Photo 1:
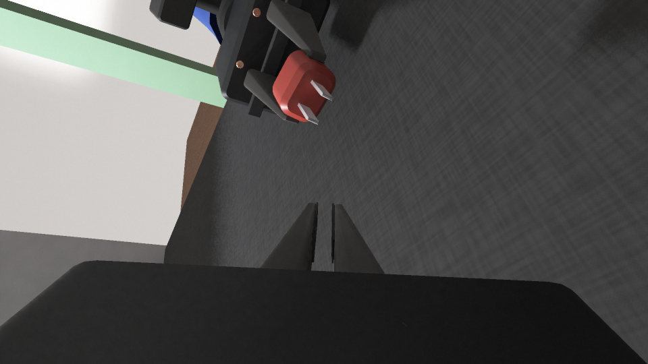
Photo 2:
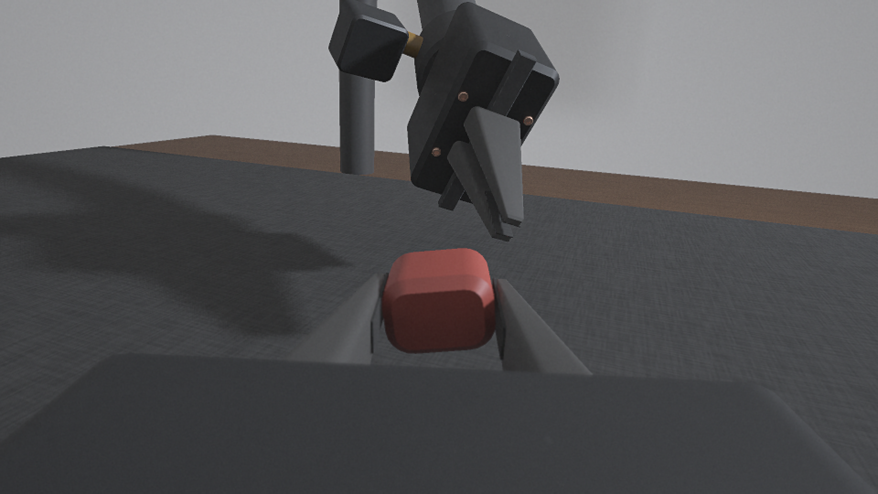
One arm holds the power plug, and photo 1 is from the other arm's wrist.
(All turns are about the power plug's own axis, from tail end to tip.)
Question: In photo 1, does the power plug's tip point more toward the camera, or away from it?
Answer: toward
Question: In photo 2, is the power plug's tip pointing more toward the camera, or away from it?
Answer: away
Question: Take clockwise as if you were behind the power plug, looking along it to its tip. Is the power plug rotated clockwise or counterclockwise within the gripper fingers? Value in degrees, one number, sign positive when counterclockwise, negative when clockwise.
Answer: 8
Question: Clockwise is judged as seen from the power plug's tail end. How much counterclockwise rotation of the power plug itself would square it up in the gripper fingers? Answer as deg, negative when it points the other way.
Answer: -8
